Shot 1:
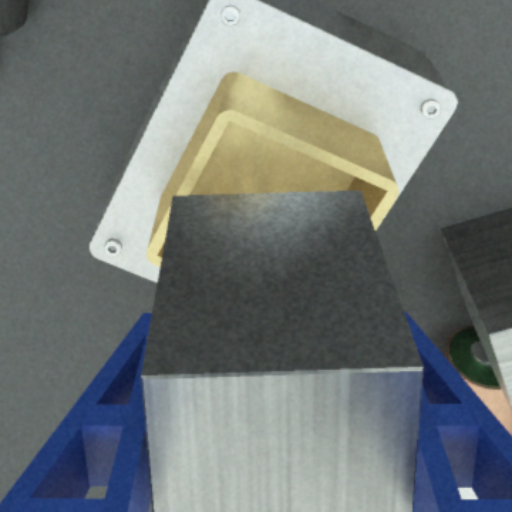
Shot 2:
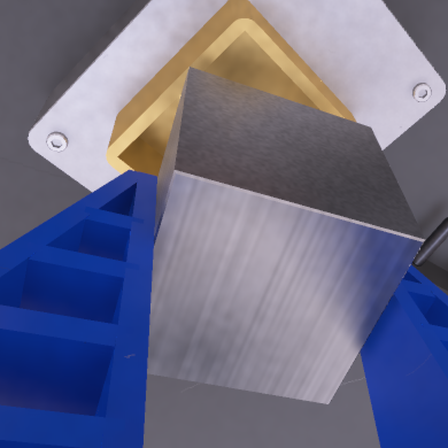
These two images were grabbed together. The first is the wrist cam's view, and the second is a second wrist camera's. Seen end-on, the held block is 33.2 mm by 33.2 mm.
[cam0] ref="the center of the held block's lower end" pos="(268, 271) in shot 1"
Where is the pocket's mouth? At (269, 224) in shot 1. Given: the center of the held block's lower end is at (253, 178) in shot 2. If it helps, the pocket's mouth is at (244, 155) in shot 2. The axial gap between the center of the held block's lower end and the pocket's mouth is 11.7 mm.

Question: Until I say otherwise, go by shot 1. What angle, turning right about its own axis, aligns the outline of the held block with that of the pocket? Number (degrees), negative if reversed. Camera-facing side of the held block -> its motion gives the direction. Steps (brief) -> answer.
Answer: Across its leading end, its midline runs from (177, 274) to (358, 268)
Matched to the pocket, that would run from (185, 238) to (347, 303)
So it's rolled about 27° left
=> 27
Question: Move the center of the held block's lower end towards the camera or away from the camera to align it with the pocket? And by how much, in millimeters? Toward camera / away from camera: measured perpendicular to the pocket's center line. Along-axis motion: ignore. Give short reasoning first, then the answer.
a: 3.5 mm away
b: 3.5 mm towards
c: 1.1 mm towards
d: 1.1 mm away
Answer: Shot 1: leading end at (268, 271), pocket at (269, 224)
Shot 2: leading end at (253, 178), pocket at (244, 155)
Let g be the gap along the axis, d the offset away from shot 1's camera, and s the offset to the right in shot 1
s ≈ -0.6 mm
In shot 1 it looks 8.1 mm out along the axis: 0.62 g + 0.79 d = 8.1
In shot 2 it looks 4.4 mm out along the axis: 0.43 g - 0.82 d - 0.38 s = 4.4
Solving: g = 11.7 mm, d = 1.1 mm
=> c
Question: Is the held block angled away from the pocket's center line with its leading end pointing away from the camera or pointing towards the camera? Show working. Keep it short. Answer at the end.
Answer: If it were straight, the held block would be seen about 42° from end-on
It's seen about 40° from end-on
Its tail end leans 42 - 40 = 2° towards the camera, so its leading end points away from the camera
=> Away
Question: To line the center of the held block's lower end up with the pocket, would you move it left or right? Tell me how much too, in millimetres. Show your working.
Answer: Leading end at (268, 271), pocket at (269, 224)
Gap along the axis ≈ 11.7 mm
Pushed straight in, it lands at (266, 228)
Its miss has a component of 3.1 px left
Scale that way ≈ 4.93 px/mm
Offset = 3.1 / 4.93 = 0.6 mm
=> 0.6 mm right
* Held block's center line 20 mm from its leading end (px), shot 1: (275, 365)
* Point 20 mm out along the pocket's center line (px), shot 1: (272, 301)
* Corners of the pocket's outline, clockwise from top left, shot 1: (229, 120), (388, 190), (306, 316), (156, 255)
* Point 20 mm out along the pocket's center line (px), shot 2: (252, 205)
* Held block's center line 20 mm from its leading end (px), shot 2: (258, 239)
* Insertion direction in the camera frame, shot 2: [-0.17, -0.56, 0.81]
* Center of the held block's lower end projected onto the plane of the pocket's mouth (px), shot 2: (249, 151)
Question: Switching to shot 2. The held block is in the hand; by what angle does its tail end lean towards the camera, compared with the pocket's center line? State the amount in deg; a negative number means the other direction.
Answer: -1
